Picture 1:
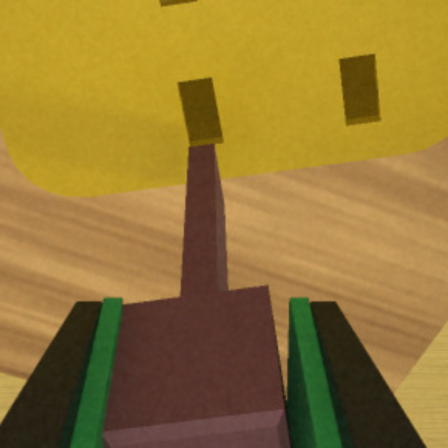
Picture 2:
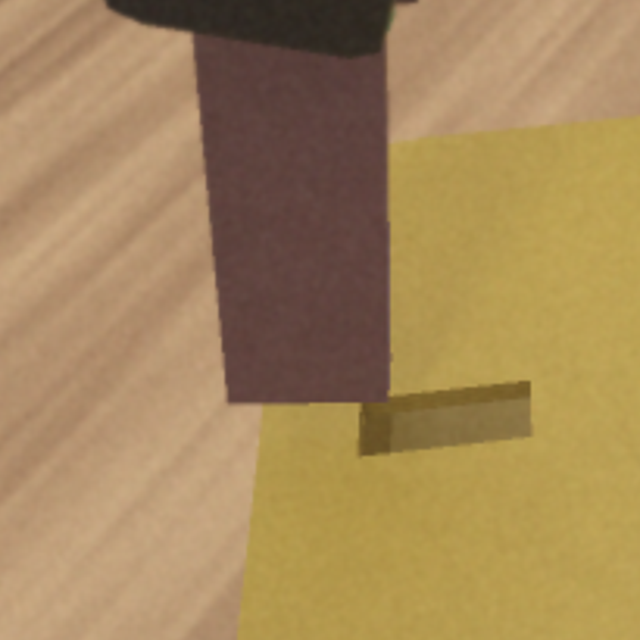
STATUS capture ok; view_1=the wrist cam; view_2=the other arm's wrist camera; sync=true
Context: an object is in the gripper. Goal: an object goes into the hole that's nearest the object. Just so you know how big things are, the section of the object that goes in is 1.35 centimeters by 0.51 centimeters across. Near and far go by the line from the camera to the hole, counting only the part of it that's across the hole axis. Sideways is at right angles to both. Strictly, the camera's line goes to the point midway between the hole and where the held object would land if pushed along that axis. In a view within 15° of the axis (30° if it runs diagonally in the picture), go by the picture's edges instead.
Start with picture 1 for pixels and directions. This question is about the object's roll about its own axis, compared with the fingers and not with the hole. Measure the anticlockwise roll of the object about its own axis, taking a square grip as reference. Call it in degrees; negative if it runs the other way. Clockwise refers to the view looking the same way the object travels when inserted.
9
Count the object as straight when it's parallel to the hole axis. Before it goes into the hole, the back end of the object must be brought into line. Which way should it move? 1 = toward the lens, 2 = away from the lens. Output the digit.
2
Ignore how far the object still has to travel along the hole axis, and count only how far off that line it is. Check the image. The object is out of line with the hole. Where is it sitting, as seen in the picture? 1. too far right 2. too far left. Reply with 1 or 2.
1
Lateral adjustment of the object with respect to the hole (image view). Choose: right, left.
Left
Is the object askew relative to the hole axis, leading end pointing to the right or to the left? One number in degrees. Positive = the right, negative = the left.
0
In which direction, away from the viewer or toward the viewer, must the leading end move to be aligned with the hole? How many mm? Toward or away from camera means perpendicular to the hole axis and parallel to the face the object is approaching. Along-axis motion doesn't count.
toward, 10.8 mm
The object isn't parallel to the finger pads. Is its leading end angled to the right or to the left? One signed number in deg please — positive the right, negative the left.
0
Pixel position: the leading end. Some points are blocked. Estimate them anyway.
(206, 174)
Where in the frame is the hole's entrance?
(200, 113)
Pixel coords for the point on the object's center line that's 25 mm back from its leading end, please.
(206, 247)
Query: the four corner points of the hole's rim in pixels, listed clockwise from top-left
(176, 82), (211, 77), (224, 142), (190, 147)
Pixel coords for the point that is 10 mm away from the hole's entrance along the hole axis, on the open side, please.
(200, 142)
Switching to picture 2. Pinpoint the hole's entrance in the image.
(445, 418)
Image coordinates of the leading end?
(311, 388)
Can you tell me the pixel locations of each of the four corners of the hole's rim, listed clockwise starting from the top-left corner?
(360, 399), (530, 380), (531, 437), (357, 457)
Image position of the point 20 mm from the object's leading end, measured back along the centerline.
(302, 222)
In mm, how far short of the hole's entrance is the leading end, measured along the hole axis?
5.1 mm
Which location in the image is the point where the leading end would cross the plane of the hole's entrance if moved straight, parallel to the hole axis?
(322, 427)
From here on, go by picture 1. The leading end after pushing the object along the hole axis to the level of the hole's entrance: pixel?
(206, 158)
